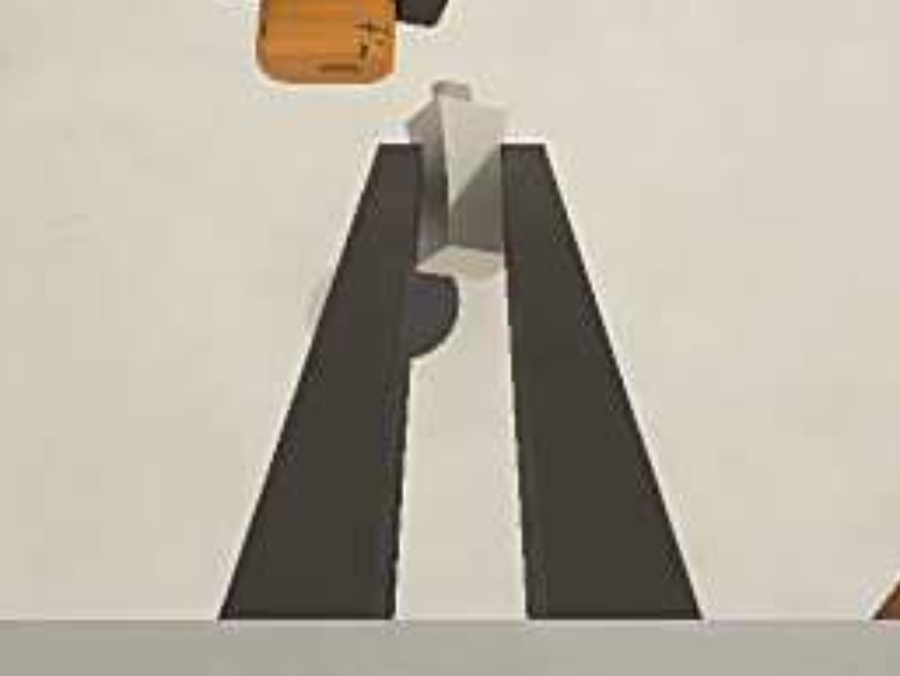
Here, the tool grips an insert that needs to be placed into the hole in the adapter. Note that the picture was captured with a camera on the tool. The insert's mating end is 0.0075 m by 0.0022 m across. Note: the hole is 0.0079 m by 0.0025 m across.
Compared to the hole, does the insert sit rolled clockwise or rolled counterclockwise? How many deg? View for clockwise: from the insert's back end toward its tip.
Unclear from this view: somewhere between 56 deg clockwise and 20 deg clockwise. A closer look or another angle would help.
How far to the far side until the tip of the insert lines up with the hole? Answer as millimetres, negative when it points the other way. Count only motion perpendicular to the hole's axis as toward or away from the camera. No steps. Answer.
-2
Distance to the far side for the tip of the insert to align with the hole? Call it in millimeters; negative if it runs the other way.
-2
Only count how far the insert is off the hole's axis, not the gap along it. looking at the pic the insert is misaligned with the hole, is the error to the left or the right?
to the right
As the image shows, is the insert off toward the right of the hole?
Yes
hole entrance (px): (338, 68)
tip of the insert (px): (454, 85)
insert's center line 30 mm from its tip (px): (466, 257)
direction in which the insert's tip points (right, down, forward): [-0.06, -0.89, 0.45]
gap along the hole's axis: 2 mm
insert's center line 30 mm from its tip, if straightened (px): (453, 259)
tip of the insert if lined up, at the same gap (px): (338, 77)
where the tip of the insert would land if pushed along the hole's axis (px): (454, 76)
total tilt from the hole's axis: 4 deg
